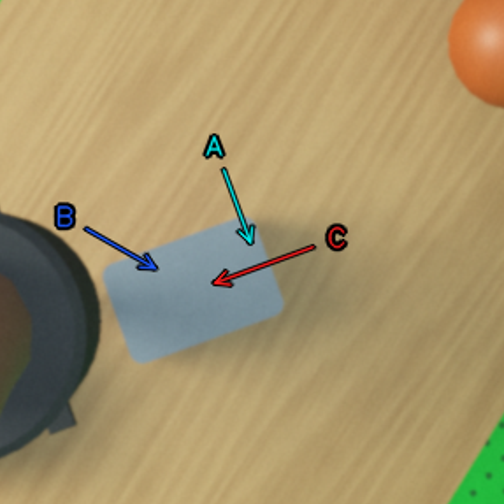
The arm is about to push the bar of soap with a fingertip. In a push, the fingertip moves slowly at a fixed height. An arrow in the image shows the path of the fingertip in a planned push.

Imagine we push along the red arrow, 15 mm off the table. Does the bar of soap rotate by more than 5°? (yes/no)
no
